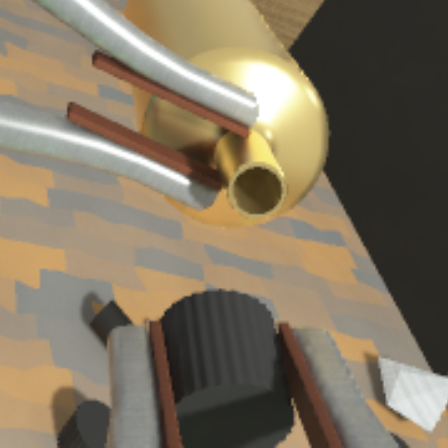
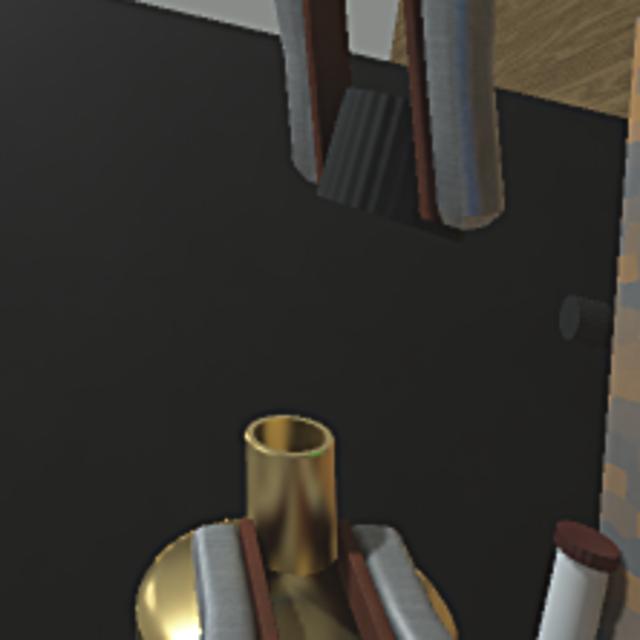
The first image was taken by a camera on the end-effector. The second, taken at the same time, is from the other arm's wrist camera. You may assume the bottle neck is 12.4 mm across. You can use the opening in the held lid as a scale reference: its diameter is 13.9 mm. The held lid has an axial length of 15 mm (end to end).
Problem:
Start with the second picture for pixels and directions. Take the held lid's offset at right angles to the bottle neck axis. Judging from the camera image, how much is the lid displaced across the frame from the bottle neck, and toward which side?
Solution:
13.5 mm toward the right

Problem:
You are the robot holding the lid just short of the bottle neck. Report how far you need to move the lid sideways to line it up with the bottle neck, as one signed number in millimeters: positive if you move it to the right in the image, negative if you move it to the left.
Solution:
-13.5 mm

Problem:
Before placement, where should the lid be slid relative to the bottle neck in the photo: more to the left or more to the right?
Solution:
It should be slid more to the left.

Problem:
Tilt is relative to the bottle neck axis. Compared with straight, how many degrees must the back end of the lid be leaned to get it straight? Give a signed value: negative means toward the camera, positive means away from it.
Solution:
-13°

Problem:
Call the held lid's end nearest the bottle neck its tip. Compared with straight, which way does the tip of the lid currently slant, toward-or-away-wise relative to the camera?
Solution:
Toward the camera

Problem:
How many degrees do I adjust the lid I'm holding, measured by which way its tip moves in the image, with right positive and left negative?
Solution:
16°

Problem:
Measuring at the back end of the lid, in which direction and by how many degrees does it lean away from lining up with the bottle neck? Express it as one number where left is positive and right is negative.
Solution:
-16°

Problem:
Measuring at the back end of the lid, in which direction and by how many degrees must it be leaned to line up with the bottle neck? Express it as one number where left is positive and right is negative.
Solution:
+16°

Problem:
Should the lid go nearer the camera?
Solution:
No

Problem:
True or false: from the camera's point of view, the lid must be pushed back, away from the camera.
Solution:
True
